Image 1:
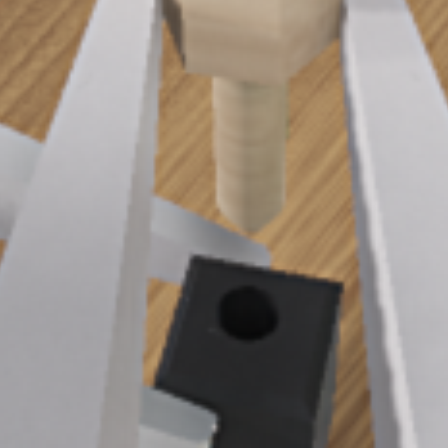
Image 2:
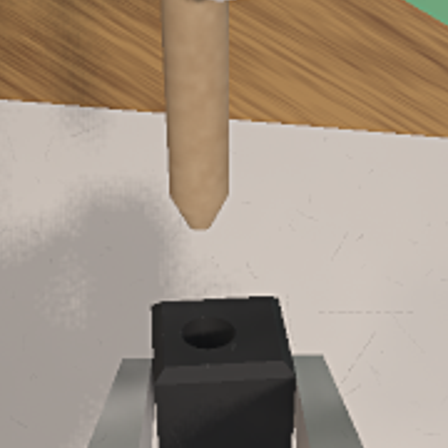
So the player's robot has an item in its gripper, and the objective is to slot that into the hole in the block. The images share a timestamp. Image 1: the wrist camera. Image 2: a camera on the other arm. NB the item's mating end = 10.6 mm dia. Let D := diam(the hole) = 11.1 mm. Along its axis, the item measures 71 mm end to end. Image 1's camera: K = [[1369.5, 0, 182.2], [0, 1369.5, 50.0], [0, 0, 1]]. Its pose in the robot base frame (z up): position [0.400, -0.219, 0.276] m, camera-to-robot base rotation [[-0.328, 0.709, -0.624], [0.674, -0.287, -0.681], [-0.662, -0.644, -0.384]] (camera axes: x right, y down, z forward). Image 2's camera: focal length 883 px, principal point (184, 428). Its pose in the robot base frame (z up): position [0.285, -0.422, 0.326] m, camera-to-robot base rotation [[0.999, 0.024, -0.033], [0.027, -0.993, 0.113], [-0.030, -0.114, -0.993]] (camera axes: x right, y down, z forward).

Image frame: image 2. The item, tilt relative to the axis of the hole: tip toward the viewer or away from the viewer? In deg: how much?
0°
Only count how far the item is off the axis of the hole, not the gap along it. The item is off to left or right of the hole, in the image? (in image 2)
Left
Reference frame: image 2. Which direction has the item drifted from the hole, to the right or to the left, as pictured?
It has drifted to the left.
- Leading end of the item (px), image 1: (251, 223)
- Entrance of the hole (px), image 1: (248, 313)
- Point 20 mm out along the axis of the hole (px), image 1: (247, 243)
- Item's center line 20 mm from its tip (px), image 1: (250, 141)
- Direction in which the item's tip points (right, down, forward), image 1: [0.04, 0.69, 0.72]
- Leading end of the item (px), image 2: (200, 225)
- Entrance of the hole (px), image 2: (208, 332)
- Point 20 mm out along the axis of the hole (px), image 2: (206, 245)
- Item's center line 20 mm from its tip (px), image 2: (197, 119)
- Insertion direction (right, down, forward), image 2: [0.03, 0.74, 0.67]
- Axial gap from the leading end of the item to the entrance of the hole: 24.1 mm
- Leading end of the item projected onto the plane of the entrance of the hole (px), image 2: (202, 331)
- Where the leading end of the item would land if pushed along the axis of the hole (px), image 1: (251, 308)
